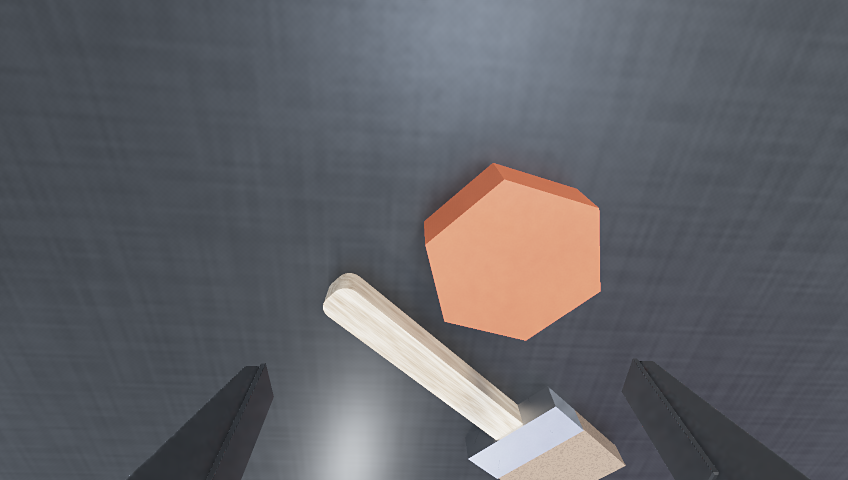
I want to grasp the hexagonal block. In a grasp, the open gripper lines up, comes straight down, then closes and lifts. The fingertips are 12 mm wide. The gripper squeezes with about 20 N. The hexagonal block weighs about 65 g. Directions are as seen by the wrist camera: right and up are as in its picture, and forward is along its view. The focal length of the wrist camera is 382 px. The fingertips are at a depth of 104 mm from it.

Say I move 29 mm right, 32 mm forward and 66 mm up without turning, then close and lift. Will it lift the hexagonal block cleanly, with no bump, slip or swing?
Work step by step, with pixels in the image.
Open fingertips: (390, 160) and (660, 160)
Their height above the table: 12 mm
Way in: clear.
The fingers overlap it by 8 mm from their tips.
They meet a corner or a slope.
That's too steep for friction to hold.
Answer: No.
